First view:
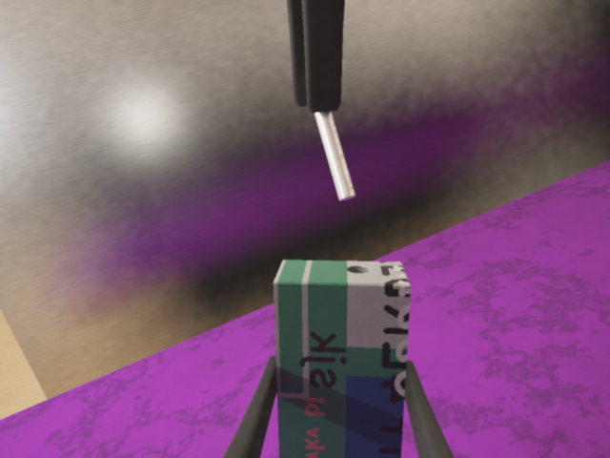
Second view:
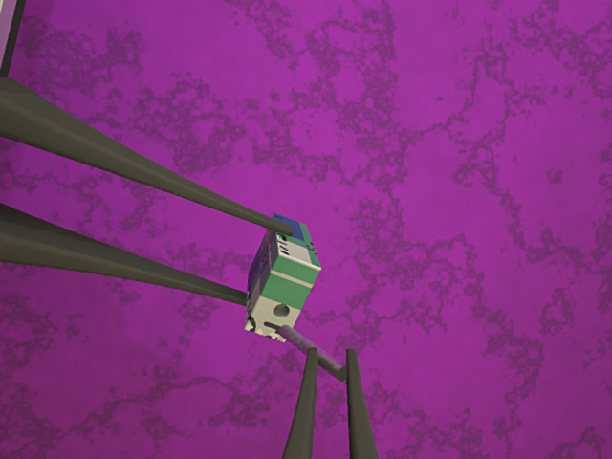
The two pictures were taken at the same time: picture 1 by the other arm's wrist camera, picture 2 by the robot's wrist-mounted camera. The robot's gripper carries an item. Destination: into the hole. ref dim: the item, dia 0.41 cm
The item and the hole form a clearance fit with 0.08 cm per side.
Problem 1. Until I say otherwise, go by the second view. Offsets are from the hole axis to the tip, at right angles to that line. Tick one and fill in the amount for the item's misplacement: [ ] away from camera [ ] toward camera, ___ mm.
Toward camera, 3.4 mm
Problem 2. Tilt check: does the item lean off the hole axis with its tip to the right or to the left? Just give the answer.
Left
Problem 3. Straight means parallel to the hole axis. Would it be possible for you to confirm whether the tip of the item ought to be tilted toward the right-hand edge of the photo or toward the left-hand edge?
It ought to be tilted toward the right-hand edge.
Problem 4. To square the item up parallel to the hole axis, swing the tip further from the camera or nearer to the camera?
Nearer
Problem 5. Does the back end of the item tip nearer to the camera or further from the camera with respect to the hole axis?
Nearer
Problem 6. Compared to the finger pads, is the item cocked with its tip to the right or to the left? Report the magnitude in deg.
34.7° left
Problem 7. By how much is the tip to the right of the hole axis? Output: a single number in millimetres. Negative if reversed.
0.4
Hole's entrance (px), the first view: (358, 269)
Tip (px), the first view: (347, 198)
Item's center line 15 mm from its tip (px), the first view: (331, 142)
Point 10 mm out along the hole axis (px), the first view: (359, 232)
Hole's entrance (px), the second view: (281, 311)
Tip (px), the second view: (284, 330)
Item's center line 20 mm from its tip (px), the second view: (317, 355)
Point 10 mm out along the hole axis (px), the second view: (282, 325)
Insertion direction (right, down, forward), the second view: [-0.10, -0.30, 0.95]
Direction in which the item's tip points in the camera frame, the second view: [-0.51, -0.14, 0.85]
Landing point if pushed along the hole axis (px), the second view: (281, 303)
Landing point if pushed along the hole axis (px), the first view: (346, 270)
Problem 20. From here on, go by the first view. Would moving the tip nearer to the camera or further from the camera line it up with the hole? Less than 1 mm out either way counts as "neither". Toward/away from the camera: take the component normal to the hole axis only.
Further
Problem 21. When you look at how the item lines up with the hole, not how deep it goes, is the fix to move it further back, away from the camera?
Yes
